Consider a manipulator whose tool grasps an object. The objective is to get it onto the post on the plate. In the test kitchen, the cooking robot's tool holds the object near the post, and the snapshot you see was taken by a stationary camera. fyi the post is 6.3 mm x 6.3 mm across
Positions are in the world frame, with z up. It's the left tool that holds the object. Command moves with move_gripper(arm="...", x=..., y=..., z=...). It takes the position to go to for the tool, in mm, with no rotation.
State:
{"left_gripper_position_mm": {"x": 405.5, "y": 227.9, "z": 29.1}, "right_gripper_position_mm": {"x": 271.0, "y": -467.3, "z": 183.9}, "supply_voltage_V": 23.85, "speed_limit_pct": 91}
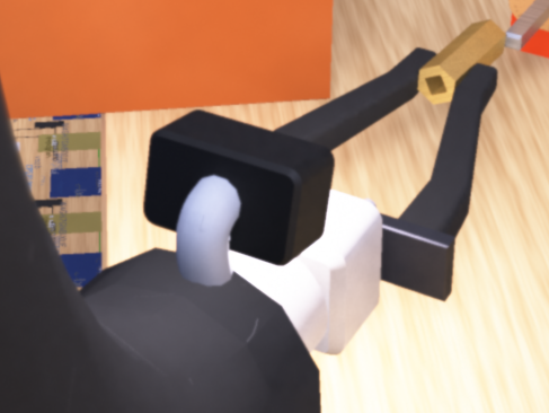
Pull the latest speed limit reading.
91%

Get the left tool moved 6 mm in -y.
move_gripper(arm="left", x=405.5, y=221.9, z=29.1)
